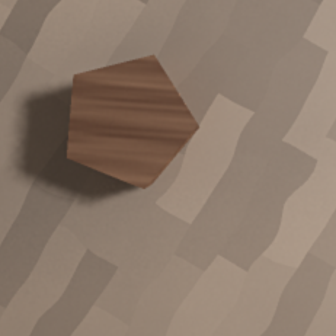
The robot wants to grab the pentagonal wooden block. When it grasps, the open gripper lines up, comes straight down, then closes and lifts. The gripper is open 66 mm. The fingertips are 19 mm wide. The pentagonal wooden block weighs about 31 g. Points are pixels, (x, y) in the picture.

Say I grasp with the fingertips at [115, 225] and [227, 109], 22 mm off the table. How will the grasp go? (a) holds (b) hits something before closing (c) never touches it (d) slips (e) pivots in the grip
a
